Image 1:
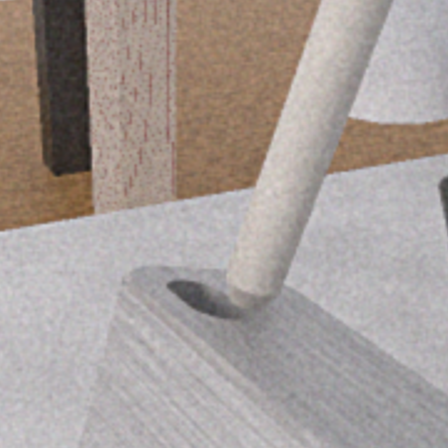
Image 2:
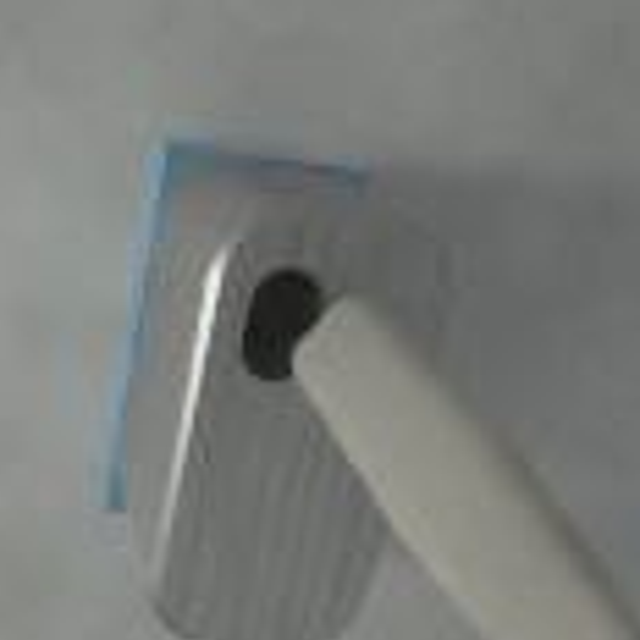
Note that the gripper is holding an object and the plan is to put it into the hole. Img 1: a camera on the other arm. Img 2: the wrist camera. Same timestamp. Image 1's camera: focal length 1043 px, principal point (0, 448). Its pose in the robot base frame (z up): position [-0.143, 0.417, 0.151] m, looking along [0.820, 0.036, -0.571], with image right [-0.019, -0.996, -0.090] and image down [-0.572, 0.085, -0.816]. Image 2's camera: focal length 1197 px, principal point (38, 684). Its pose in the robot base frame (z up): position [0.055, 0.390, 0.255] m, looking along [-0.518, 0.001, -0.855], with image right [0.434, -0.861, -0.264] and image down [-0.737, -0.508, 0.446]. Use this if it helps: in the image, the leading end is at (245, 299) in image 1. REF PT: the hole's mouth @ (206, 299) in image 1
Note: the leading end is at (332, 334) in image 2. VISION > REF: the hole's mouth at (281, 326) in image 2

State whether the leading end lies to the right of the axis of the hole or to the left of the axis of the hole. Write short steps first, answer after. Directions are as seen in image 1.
Leading end at (245, 299), hole at (206, 299)
Gap along the axis ≈ 0.4 mm
Pushed straight in, it lands at (245, 301)
Its miss has a component of 37.6 px right
Scale that way ≈ 5.88 px/mm
Offset = 37.6 / 5.88 = 6.4 mm
So: right
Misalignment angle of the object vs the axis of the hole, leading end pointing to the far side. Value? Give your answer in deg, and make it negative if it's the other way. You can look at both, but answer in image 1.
2
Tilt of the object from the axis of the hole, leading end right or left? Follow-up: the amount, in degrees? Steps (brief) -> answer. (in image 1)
Leading end at (245, 299)
30 mm back along its center line: (309, 129)
If it were straight, that would be at (302, 126)
The difference has a component of 6.7 px right
At about 6.39 px/mm, that's 6.7 / 6.39 = 1.0 mm
Its rear end leans asin(1.0 / 30) = 2° that way, so its leading end points left
So: left, 2°
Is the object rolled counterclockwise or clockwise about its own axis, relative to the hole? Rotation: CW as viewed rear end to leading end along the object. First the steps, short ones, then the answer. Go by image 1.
Across its leading end, its midline runs from (230, 295) to (261, 304)
Matched to the hole, that would run from (232, 298) to (259, 300)
So it's rolled about 33° clockwise
So: clockwise
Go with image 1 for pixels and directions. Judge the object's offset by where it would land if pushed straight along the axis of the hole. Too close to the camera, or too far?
Too far.
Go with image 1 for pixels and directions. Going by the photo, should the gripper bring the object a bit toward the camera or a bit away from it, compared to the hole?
A bit toward the camera, 4.6 mm.
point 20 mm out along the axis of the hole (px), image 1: (241, 184)
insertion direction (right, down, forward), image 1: [-0.19, 0.86, 0.48]
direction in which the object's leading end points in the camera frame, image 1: [-0.21, 0.83, 0.52]
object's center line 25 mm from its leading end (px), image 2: (376, 389)
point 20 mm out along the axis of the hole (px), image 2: (312, 360)
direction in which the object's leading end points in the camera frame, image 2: [-0.03, -0.54, 0.84]
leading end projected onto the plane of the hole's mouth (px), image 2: (332, 333)
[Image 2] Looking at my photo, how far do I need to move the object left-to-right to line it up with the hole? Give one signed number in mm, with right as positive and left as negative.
-7.8 mm
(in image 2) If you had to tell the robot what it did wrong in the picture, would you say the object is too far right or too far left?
I'd say it's too far right.
